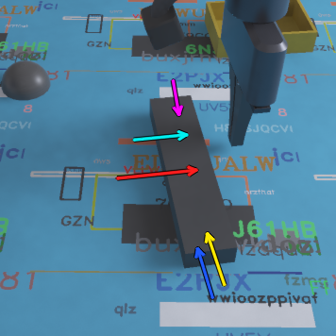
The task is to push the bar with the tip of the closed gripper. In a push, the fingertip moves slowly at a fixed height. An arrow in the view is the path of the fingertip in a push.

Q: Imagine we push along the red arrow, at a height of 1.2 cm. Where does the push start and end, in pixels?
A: From (117, 178) to (196, 170)

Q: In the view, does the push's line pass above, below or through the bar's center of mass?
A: Through it

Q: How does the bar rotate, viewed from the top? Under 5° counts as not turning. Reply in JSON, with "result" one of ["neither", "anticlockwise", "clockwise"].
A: {"result": "neither"}
